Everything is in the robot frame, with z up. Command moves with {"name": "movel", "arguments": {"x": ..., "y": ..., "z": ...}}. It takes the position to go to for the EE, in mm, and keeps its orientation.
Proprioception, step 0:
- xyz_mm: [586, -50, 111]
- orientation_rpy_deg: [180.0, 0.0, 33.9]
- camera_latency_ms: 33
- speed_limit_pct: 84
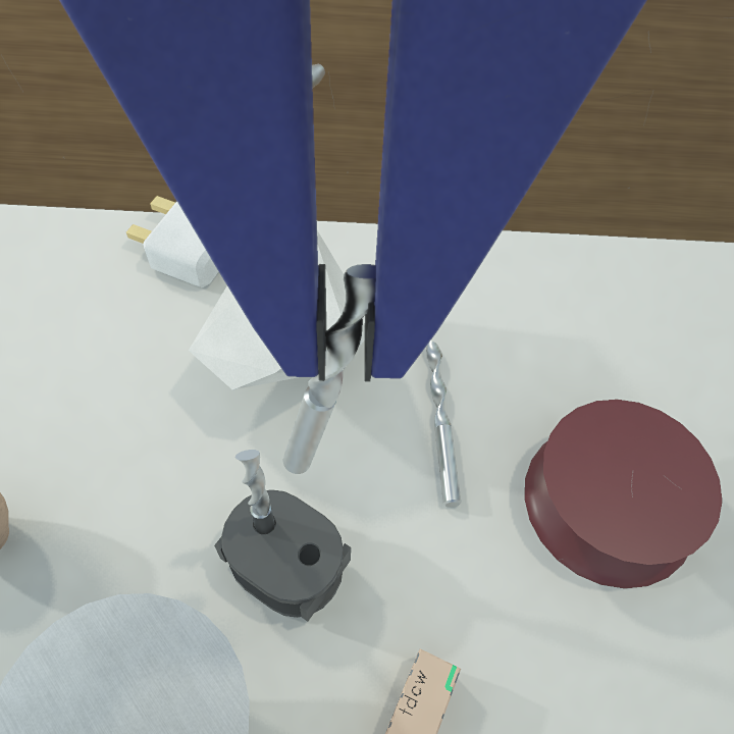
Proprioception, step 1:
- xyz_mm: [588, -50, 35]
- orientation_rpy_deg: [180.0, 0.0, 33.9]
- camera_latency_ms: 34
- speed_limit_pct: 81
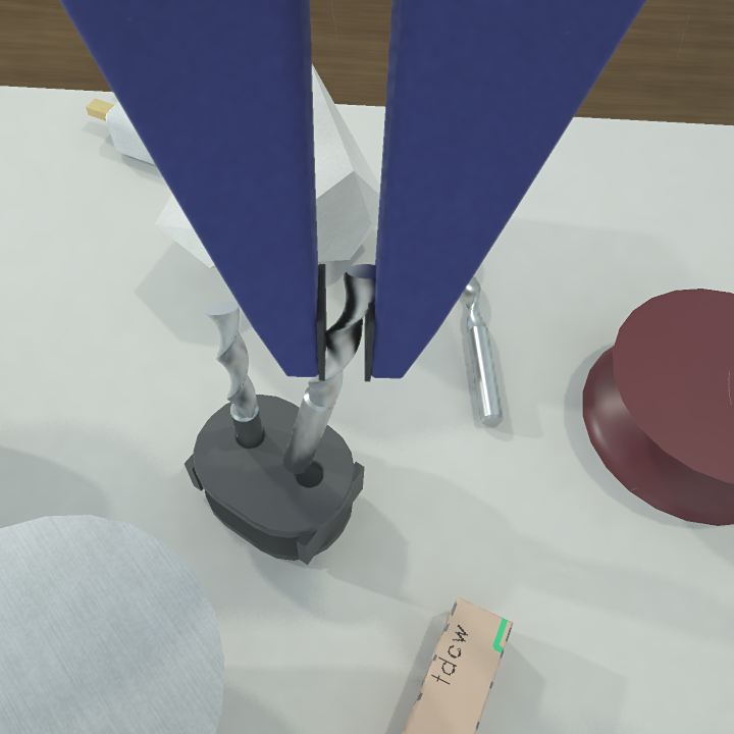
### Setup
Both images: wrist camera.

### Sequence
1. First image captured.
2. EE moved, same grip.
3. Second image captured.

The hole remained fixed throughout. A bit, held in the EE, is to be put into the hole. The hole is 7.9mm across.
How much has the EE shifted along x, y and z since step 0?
[2, 0, -76]
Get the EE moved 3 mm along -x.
{"name": "movel", "arguments": {"x": 585, "y": -50, "z": 35}}
